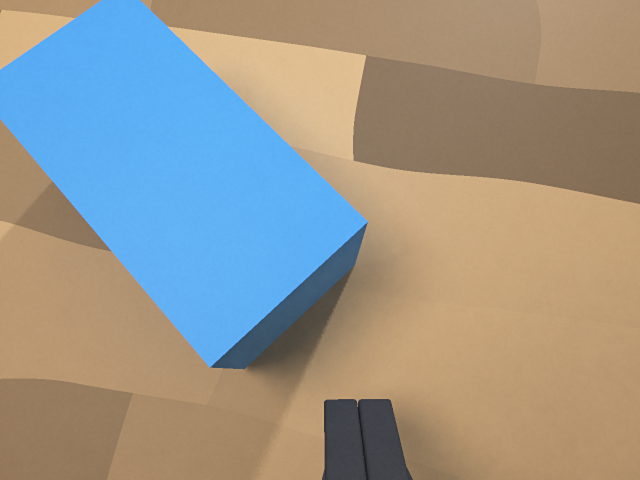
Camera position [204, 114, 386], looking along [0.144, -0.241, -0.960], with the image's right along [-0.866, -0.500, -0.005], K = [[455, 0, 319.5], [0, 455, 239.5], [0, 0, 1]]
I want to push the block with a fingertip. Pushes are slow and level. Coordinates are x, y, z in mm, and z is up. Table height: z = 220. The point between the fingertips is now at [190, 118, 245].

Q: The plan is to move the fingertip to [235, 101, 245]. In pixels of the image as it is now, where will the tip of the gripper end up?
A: [255, 283]

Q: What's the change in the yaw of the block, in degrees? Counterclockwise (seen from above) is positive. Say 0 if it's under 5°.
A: 0

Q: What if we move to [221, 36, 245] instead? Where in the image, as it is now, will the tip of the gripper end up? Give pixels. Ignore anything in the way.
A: [393, 140]

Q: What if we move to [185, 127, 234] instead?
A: [354, 442]
